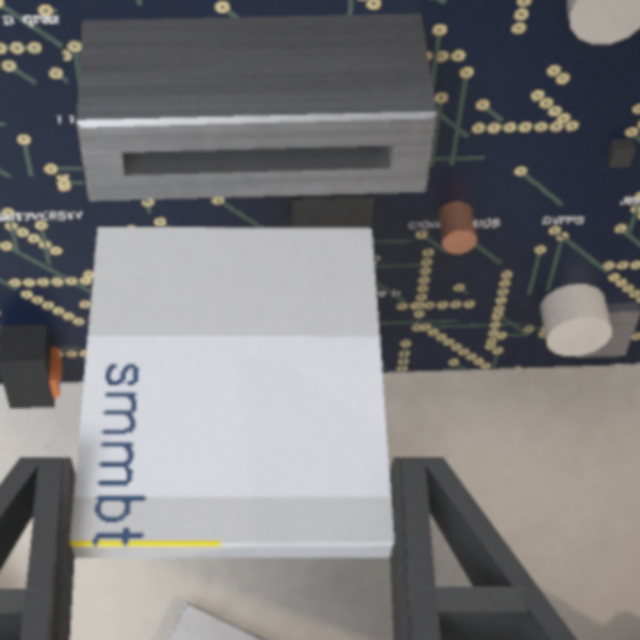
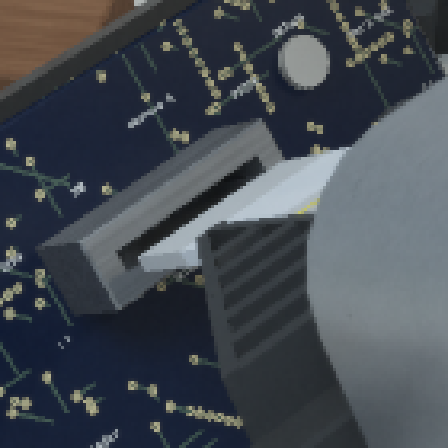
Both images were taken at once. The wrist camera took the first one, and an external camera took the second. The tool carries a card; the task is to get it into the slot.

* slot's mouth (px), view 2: (193, 212)
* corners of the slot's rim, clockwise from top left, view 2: (115, 251), (257, 154), (268, 174), (127, 272)
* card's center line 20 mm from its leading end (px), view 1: (233, 420)
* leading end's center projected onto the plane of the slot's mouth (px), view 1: (232, 160)
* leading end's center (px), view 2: (213, 215)
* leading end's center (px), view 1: (235, 234)
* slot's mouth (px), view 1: (258, 160)
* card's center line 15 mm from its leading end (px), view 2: (270, 206)
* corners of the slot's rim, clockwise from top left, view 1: (121, 152), (393, 145), (391, 168), (124, 175)
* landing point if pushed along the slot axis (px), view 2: (180, 221)
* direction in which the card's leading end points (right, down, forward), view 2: [-0.46, 0.09, 0.89]

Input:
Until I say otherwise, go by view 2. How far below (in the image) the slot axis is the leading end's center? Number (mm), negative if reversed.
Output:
1

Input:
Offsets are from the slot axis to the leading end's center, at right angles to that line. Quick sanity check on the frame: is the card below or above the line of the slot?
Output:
Below

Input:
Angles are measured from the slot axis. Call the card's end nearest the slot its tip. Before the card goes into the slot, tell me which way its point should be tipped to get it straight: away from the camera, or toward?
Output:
Toward

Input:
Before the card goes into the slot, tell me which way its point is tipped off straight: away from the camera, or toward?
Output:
Away

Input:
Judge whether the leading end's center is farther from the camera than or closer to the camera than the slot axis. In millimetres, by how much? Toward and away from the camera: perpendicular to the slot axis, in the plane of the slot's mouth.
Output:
2 mm closer
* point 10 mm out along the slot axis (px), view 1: (262, 242)
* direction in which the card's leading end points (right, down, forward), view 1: [-0.02, -0.81, 0.59]

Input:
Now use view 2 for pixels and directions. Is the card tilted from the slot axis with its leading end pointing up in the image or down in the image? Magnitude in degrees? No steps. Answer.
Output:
0.4 deg down

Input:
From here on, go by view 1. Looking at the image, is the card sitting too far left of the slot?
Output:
Yes
